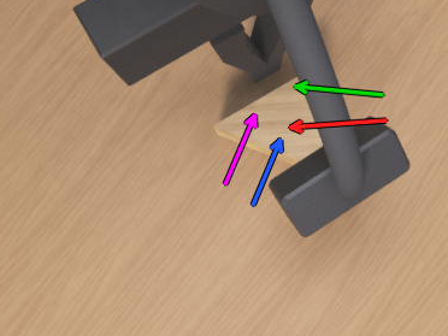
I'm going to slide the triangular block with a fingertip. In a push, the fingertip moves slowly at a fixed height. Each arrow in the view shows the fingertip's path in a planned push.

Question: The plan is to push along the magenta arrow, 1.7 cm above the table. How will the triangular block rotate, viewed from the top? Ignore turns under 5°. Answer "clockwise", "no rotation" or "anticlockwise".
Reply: clockwise
